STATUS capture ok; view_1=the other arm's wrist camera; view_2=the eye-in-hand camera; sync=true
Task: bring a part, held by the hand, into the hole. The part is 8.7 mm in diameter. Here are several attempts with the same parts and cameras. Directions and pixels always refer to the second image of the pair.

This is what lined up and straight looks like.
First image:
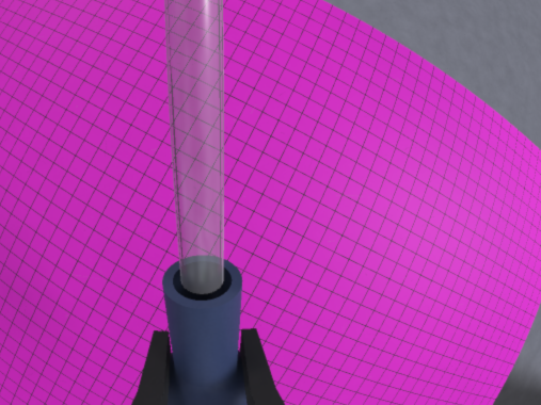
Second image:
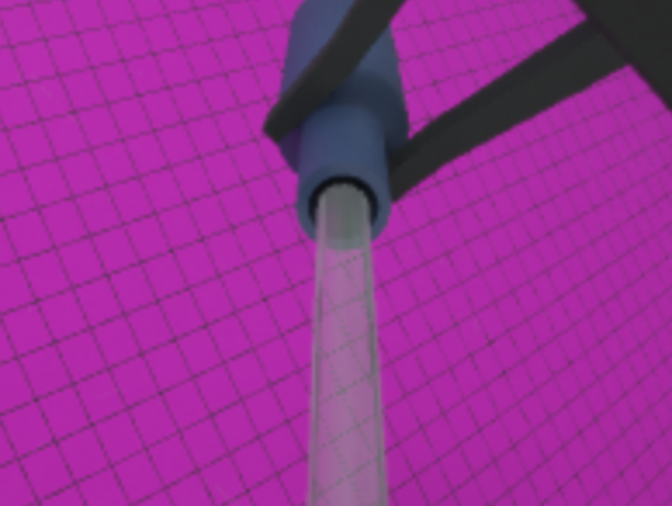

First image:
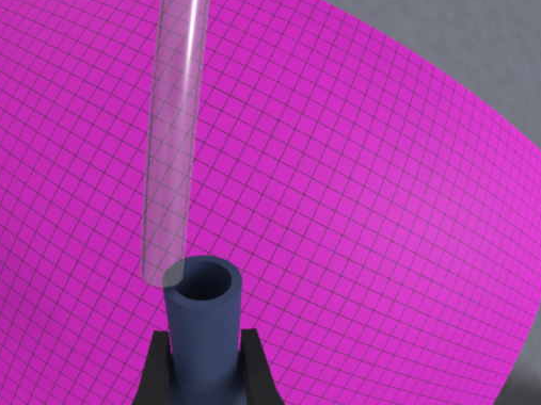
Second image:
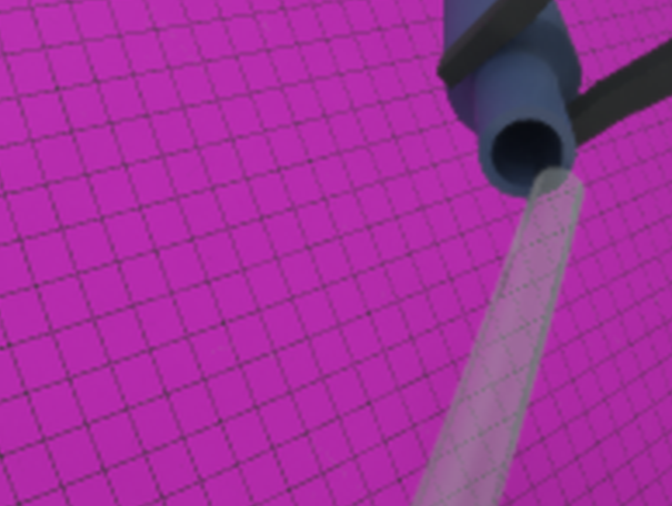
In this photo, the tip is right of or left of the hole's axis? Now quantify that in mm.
3.8 mm right
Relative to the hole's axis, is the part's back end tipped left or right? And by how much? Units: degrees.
12° left
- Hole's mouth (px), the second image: x=527, y=153
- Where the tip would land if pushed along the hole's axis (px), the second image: x=557, y=188

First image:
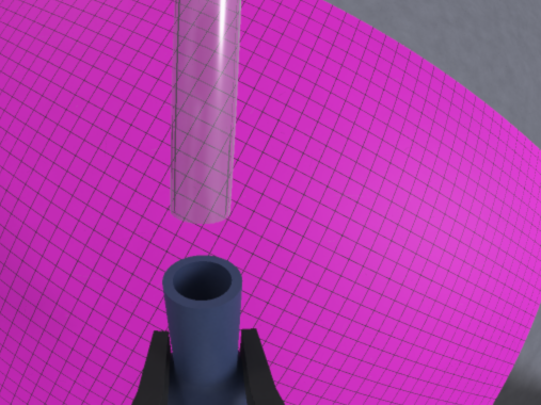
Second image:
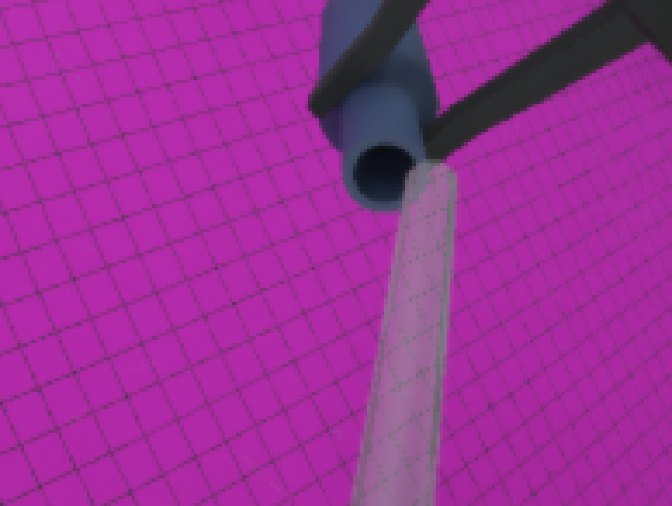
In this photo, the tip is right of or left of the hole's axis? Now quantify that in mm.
7.9 mm right
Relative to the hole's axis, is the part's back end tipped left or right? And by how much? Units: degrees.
8° left
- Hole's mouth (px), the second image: x=385, y=173
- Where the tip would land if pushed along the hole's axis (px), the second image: x=421, y=137

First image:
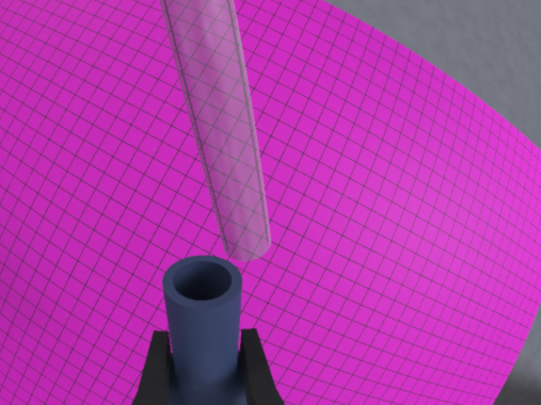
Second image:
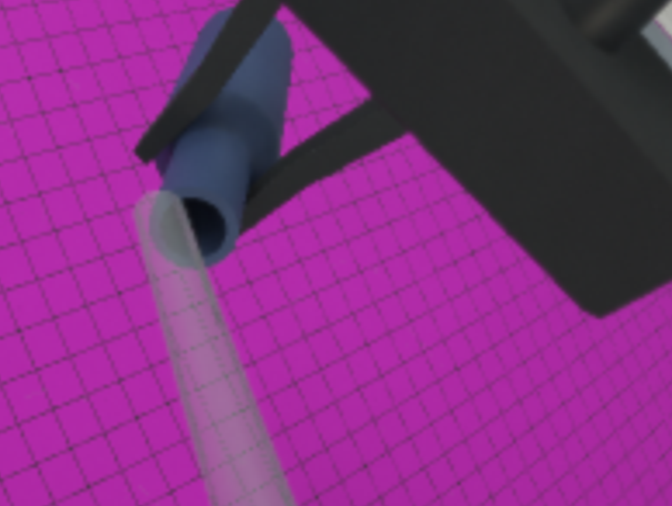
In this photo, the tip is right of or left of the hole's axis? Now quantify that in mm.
6.5 mm left
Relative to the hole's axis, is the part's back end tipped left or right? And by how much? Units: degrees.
14° right
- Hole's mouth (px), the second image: x=193, y=228
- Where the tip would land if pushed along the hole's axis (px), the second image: x=168, y=188
